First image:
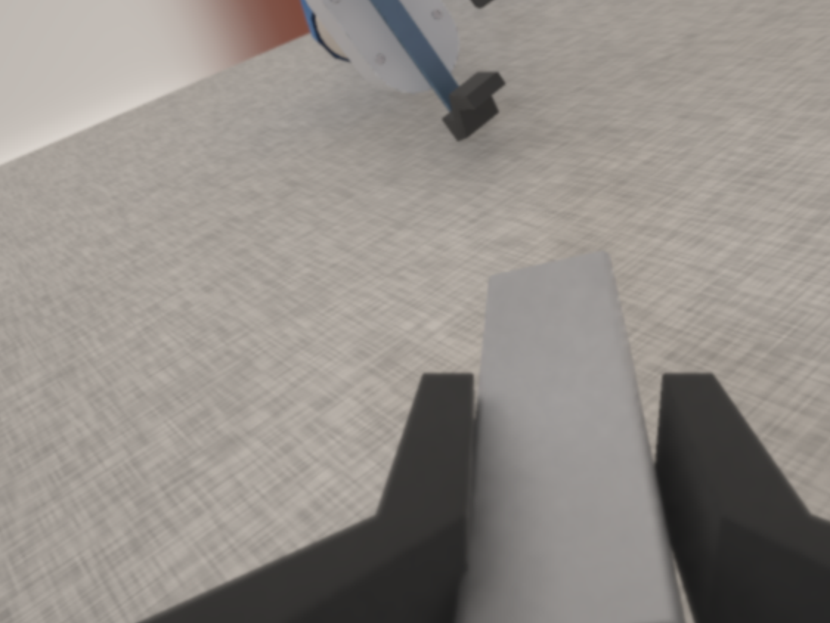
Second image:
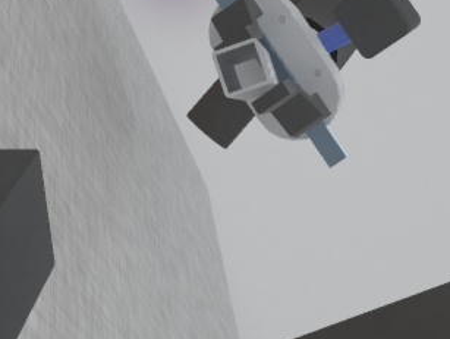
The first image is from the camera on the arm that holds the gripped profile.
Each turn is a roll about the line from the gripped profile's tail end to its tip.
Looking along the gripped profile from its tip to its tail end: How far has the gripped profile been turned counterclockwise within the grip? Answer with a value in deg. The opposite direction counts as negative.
-15
